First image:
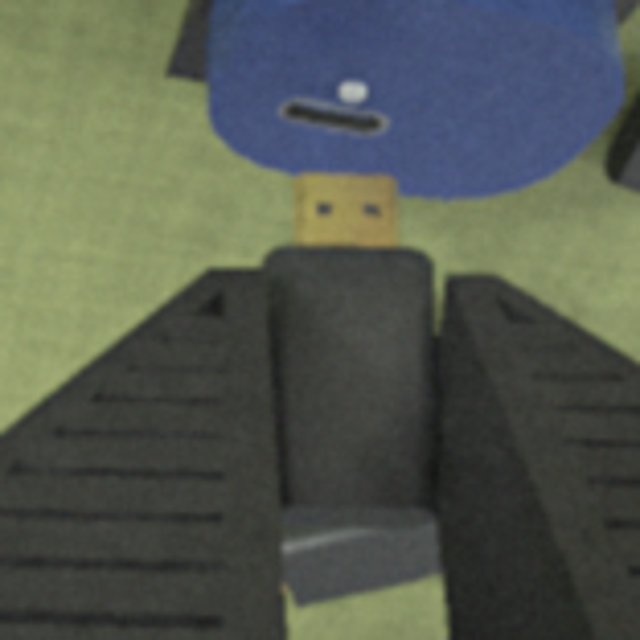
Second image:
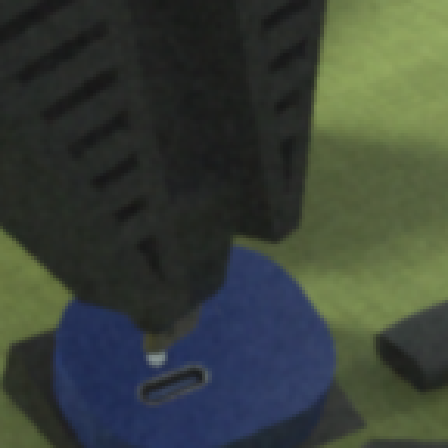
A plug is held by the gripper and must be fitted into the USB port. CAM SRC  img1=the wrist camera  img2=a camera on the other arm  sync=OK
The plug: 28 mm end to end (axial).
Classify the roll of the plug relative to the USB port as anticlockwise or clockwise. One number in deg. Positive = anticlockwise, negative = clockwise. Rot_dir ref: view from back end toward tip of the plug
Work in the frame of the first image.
16.2
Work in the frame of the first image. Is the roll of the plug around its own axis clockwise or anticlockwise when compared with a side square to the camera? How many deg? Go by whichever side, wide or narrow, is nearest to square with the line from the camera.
clockwise, 5.5°
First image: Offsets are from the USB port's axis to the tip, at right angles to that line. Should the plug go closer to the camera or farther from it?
Farther
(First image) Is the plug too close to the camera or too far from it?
Too close
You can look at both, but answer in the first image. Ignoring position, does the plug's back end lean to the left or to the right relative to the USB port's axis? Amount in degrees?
0.0°
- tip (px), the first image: x=345, y=180
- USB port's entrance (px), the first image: x=334, y=117
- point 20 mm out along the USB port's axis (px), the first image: x=338, y=339
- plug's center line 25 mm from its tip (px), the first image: x=351, y=483
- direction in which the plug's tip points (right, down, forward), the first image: [0.03, -0.91, 0.41]
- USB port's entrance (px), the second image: x=173, y=384
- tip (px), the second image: x=170, y=335
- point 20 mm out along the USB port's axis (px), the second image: x=191, y=282
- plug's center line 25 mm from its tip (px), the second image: x=193, y=196
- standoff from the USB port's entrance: 7 mm
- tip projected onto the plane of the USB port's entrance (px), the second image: x=164, y=370
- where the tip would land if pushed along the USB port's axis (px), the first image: x=343, y=103
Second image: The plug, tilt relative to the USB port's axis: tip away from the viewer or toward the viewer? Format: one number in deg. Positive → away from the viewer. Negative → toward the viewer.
0.0
